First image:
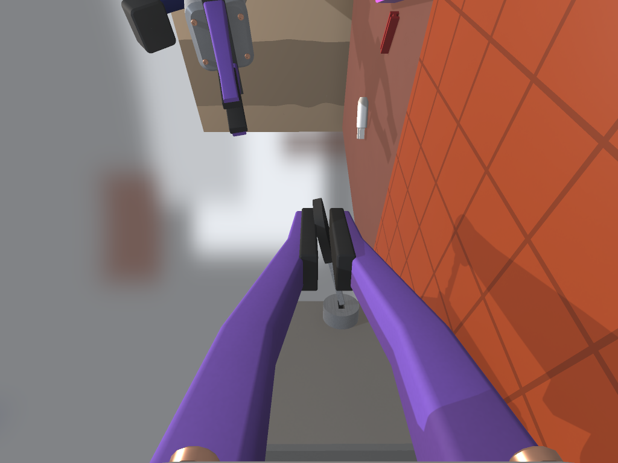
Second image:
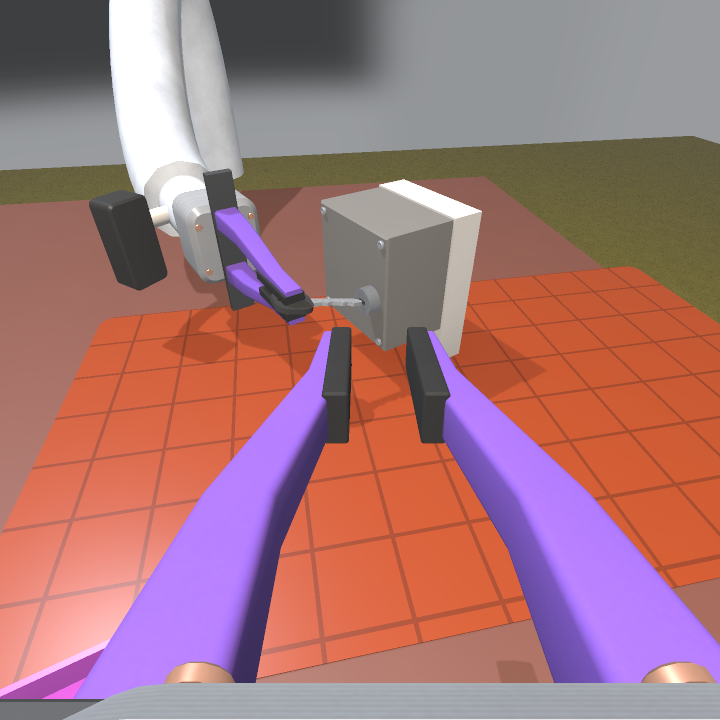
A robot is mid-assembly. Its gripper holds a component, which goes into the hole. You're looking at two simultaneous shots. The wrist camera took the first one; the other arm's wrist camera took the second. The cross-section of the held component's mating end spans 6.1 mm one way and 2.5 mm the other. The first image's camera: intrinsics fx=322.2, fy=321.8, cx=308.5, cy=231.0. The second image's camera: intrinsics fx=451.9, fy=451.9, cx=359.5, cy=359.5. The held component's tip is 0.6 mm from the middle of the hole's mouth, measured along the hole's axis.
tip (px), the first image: (342, 303)
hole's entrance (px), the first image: (341, 304)
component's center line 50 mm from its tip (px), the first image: (321, 221)
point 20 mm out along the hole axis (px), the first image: (343, 269)
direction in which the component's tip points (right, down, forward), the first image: [0.23, 0.78, 0.58]
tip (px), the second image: (361, 302)
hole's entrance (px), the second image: (362, 301)
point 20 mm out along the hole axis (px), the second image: (335, 311)
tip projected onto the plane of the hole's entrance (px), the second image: (362, 302)
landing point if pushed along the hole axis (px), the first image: (342, 304)

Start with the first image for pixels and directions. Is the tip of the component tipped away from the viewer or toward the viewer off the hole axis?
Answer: away

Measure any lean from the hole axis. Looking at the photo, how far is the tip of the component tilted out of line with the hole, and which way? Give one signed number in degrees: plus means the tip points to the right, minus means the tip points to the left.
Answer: 12°

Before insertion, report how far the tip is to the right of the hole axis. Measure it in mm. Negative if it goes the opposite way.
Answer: +1

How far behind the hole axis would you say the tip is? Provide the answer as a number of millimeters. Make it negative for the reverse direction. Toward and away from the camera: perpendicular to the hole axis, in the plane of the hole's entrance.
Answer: 0

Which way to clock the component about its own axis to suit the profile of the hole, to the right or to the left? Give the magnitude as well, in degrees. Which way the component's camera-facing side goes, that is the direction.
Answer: Can't tell exactly from this view: somewhere between 14 deg left and 16 deg right. I'd look again from closer, or from another side.

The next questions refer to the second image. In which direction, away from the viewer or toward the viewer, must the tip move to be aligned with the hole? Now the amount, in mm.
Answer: toward, 1 mm
